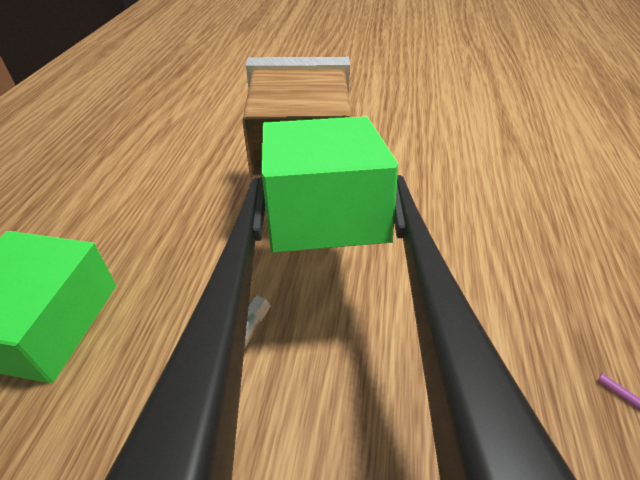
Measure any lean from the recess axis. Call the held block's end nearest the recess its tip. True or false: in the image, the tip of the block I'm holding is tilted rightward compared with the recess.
False
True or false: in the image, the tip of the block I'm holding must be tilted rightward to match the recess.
True
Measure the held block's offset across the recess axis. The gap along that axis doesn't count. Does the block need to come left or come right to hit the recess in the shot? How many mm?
Left, 8.1 mm
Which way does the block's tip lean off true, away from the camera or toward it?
Away
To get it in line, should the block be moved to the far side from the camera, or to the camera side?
To the far side from the camera, 2.4 mm.
